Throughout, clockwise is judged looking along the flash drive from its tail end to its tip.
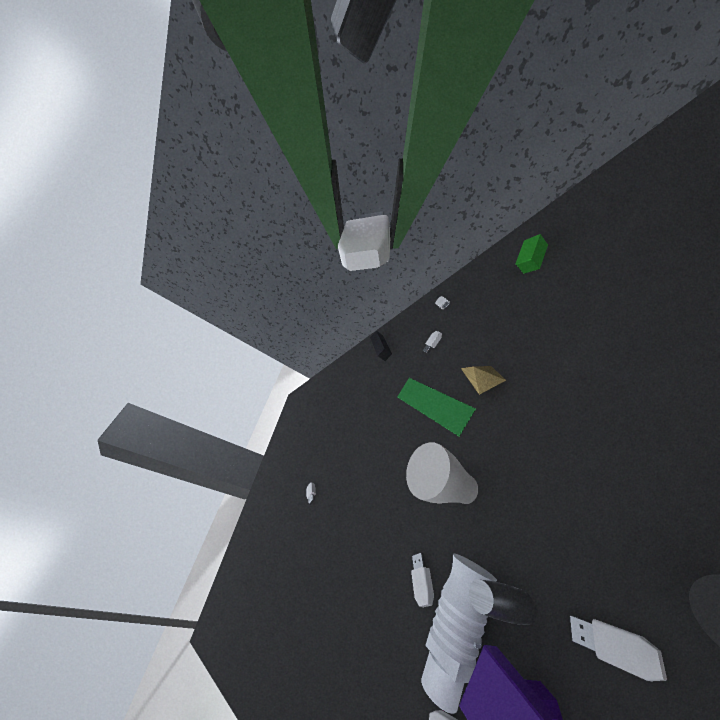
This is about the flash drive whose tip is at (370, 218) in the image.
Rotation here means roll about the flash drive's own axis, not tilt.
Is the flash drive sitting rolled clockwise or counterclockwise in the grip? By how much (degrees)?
9 degrees counterclockwise

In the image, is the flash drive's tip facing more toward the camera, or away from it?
away

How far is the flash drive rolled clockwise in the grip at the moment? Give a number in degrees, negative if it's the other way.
-9
